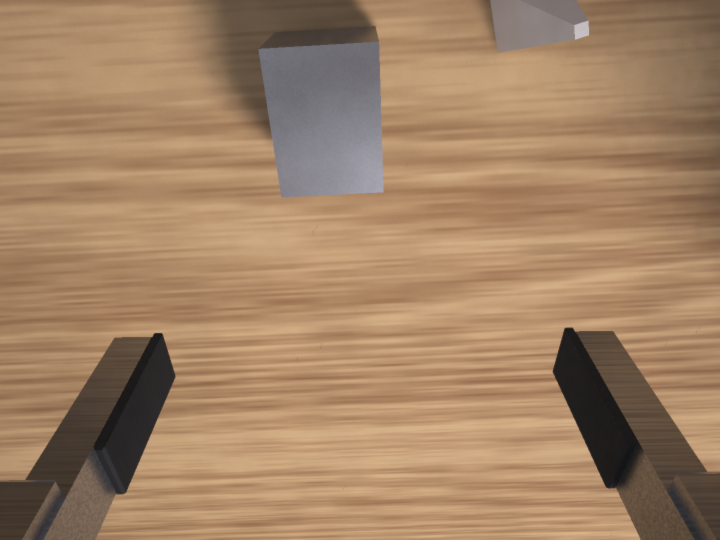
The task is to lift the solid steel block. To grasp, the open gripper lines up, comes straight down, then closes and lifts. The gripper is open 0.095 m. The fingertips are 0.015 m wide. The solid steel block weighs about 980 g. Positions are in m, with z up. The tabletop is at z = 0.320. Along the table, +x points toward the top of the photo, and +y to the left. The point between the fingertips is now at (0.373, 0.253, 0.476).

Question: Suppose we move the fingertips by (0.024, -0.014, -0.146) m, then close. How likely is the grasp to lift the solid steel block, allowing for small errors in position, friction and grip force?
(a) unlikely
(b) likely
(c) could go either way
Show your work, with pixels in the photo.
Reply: Open fingertips: (290, 100) and (493, 97)
Their height above the table: 0.010 m
Way in: a finger hits the solid steel block at (277, 139).
Answer: a
